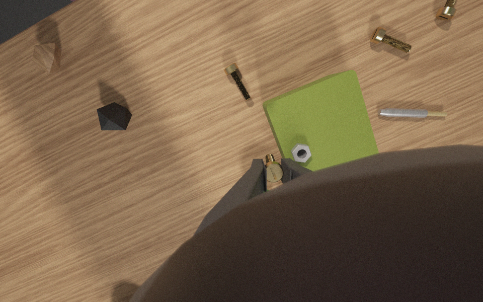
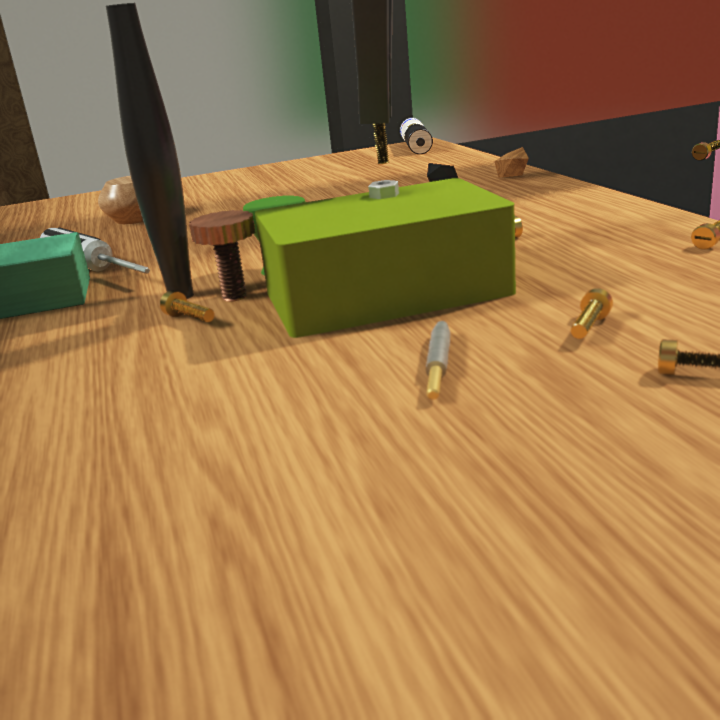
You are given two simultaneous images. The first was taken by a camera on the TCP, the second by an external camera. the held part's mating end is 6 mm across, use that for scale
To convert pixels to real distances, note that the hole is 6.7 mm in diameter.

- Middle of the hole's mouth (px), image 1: (302, 153)
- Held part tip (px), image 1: (269, 157)
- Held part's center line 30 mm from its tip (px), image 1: (273, 173)
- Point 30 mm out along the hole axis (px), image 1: (314, 166)
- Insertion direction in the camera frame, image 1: [0.01, -0.23, 0.97]
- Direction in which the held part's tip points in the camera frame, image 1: [0.04, -0.27, 0.96]
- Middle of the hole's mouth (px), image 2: (383, 183)
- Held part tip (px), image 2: (383, 163)
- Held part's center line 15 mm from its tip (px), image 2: (379, 131)
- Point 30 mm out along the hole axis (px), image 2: (377, 114)
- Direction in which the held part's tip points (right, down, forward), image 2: [0.13, 0.91, 0.38]
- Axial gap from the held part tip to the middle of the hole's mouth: 4 mm
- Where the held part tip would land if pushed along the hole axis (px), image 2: (384, 172)
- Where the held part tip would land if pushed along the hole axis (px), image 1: (268, 156)

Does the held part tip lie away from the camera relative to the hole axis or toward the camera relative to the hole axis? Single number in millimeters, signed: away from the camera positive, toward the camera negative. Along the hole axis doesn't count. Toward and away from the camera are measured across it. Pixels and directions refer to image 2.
23

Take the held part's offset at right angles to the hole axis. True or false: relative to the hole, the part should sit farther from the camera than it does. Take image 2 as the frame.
False

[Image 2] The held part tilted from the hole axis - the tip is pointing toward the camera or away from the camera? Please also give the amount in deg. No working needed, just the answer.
Toward, 1.7 degrees

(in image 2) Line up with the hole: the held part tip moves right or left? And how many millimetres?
Left, 1 mm

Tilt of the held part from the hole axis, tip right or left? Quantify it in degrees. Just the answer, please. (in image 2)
Right, 1.9 degrees

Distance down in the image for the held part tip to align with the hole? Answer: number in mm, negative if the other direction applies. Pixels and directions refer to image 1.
-2
